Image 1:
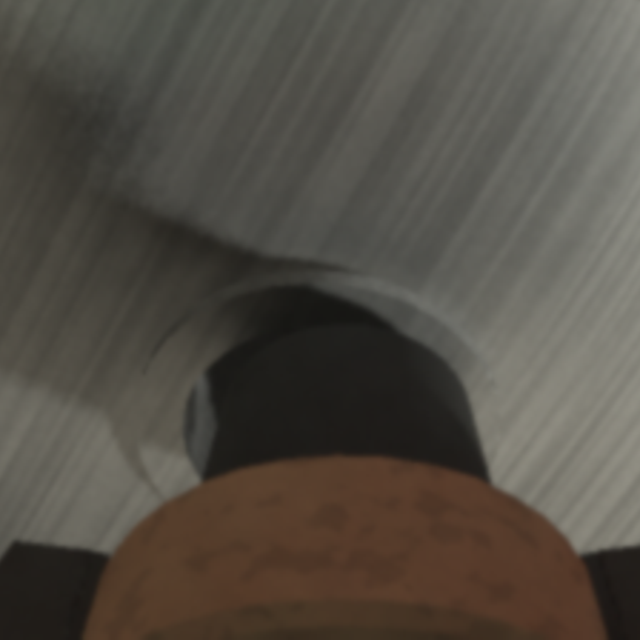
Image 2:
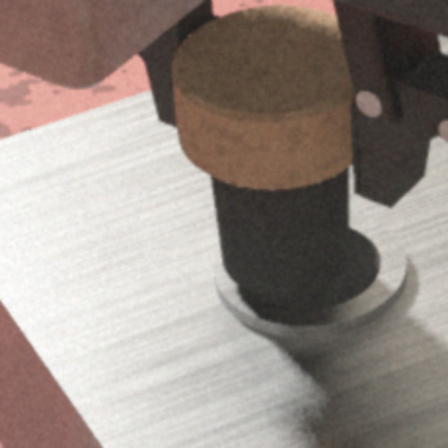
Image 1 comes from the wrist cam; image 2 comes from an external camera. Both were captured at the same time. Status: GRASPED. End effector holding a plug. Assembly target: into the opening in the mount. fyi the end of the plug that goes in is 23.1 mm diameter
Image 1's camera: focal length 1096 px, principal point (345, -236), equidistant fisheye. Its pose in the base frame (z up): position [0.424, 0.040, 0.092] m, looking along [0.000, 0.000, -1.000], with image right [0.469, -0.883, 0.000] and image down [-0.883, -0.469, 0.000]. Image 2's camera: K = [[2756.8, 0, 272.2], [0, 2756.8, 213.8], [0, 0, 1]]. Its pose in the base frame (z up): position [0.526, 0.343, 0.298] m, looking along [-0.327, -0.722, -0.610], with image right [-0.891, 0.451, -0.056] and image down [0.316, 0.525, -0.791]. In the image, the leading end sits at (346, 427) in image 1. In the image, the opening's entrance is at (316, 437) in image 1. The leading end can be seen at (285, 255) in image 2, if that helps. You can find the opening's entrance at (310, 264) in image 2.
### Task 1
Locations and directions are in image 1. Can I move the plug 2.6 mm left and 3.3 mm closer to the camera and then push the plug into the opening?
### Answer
Not yet. That move goes the wrong way. Shift the plug 2.6 mm left and 3.3 mm farther from the camera. Then slide it straight in.
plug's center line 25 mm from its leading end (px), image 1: (345, 624)
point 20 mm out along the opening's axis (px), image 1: (310, 581)
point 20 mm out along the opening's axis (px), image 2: (304, 169)
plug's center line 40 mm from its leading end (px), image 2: (272, 59)
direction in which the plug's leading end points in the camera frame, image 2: [0.05, 0.79, 0.61]
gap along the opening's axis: 3.0 mm
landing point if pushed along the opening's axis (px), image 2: (286, 269)
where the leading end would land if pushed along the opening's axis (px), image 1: (346, 408)

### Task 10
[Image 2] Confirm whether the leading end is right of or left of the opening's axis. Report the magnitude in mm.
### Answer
left, 4.1 mm

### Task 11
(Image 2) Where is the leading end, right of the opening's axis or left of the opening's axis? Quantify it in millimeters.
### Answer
left, 4.1 mm
